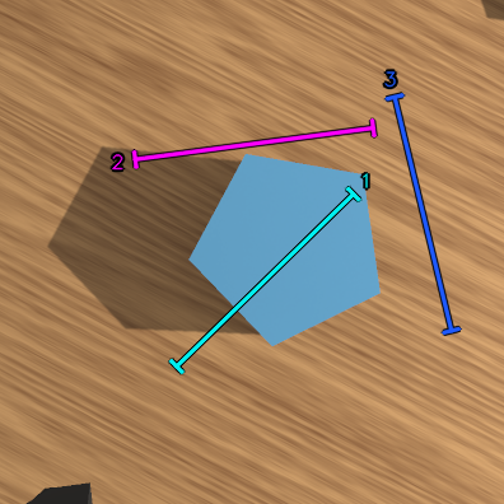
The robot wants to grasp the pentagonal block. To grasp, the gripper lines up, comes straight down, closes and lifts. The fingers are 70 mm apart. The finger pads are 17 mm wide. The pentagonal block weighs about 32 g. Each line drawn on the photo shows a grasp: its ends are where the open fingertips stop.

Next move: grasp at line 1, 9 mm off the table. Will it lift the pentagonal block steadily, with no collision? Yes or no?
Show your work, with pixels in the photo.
Open fingertips: (176, 366) and (353, 194)
Way in: a finger hits the pentagonal block at (345, 171).
Answer: No
